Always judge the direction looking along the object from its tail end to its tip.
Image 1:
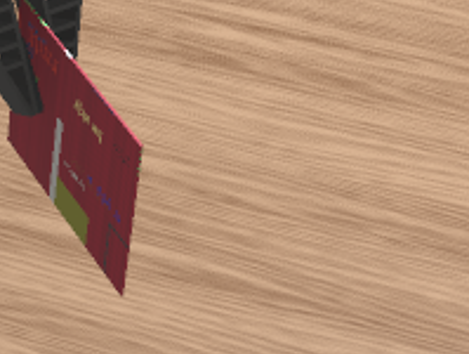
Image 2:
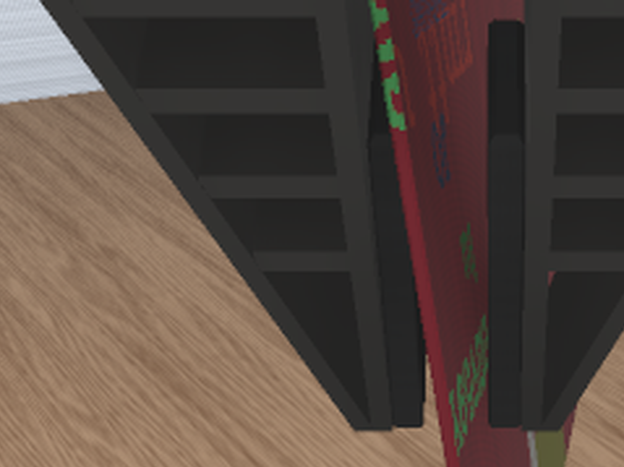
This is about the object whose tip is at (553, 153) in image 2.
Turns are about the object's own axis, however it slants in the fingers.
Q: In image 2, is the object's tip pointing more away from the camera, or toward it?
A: away

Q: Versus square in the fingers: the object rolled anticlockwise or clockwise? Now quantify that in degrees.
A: anticlockwise, 7.9°

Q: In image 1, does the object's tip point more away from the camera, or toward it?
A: toward
